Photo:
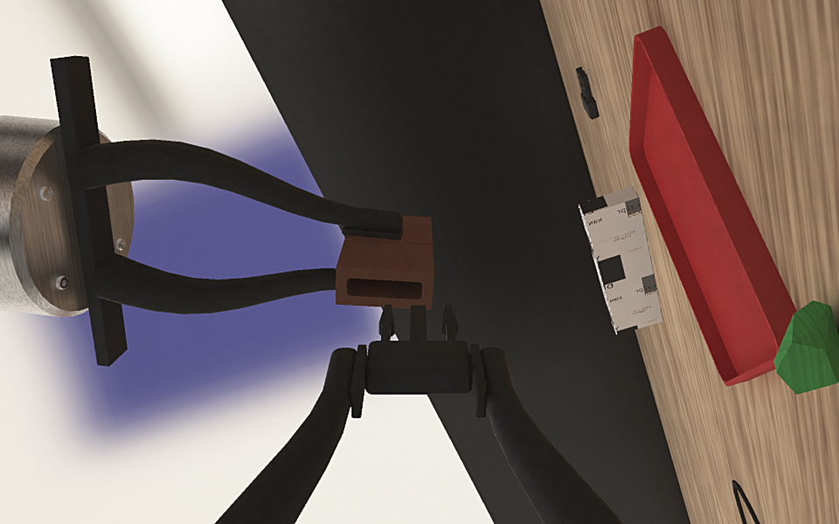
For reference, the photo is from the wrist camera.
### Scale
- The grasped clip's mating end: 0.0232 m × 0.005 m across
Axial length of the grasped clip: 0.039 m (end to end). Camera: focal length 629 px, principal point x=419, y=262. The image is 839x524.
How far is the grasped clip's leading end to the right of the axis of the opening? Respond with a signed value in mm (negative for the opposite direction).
11.1
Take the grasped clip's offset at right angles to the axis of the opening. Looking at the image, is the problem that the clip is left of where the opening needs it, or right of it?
It's right of it.
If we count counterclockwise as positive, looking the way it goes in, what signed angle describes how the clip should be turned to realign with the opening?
-3.9°
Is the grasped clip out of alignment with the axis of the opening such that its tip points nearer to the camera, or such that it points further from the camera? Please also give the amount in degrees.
0.1 degrees further
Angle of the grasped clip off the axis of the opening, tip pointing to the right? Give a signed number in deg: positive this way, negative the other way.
-0.1
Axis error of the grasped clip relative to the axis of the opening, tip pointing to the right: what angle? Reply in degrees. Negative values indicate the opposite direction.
-0.1
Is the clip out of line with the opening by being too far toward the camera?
No
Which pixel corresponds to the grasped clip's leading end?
x=418, y=311
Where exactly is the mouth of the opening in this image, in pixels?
x=384, y=289
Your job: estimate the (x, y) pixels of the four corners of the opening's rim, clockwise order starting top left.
x=346, y=277, x=422, y=282, x=421, y=299, x=346, y=295
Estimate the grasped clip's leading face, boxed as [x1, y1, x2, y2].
[384, 304, 452, 318]
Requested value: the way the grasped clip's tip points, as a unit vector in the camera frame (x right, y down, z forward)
[0.00, -0.39, 0.92]
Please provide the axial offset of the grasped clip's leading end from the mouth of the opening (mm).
11.1
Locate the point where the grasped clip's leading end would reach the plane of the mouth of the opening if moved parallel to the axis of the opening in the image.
x=418, y=295
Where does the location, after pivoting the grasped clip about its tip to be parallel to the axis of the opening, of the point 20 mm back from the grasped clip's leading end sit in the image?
x=418, y=344
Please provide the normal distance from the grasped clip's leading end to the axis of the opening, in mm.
11.2
